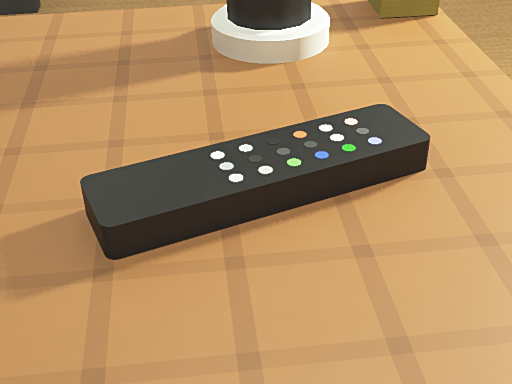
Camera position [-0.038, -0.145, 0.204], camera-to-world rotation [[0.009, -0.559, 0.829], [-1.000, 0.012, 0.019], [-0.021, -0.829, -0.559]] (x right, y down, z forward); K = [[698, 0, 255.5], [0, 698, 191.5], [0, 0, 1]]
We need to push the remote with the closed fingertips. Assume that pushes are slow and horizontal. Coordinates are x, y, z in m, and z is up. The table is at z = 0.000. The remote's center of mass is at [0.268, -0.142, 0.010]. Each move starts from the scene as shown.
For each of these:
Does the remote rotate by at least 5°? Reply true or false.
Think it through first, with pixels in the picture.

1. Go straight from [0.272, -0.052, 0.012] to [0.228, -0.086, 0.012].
Center of mass: [262, 172]
Path: [91, 167] to [145, 216]
Looking along the push, its line passes 0.069 m right of the center of mass.
Pushing on the right turns it counterclockwise.
Answer: true

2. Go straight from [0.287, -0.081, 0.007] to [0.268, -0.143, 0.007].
Center of mass: [262, 172]
Path: [151, 159] to [265, 177]
The line of the push goes through the center of mass.
The fingertip meets that side 47° from head-on, so it slides along it, and the force ends up right of the center of mass.
That turns it counterclockwise.
Answer: true
